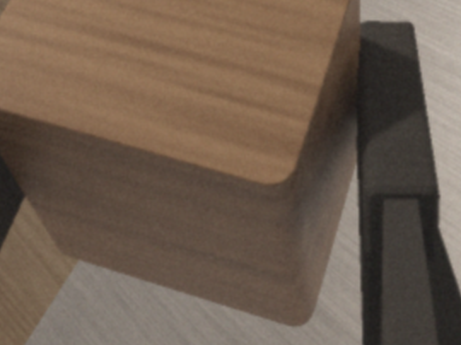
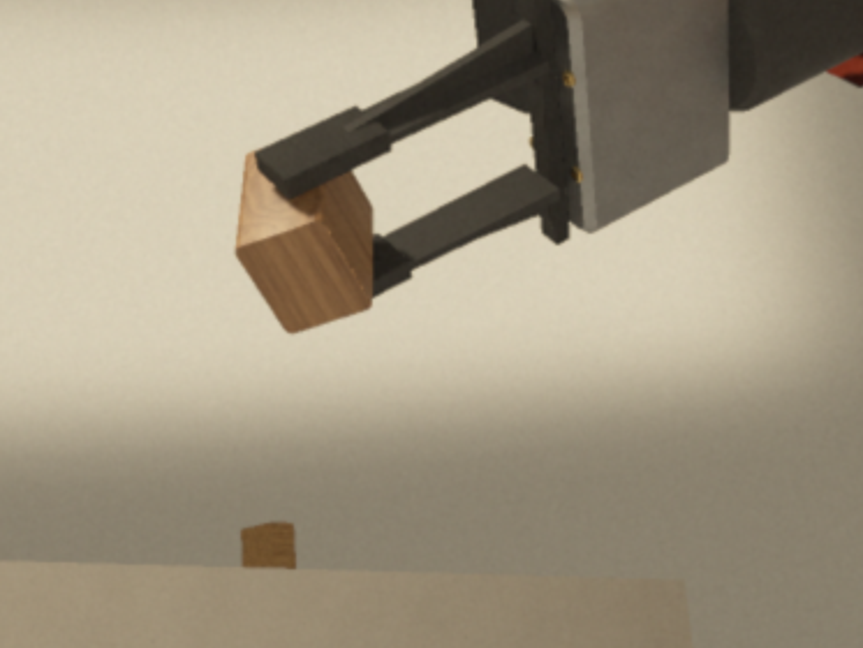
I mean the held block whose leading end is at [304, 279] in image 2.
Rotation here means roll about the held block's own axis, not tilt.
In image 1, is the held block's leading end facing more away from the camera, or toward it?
away
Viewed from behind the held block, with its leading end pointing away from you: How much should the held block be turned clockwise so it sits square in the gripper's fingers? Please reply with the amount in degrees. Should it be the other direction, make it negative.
-16
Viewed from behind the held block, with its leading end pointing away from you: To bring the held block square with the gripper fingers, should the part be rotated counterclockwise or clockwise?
counterclockwise
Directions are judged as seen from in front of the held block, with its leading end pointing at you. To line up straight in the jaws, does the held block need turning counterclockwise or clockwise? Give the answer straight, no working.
clockwise
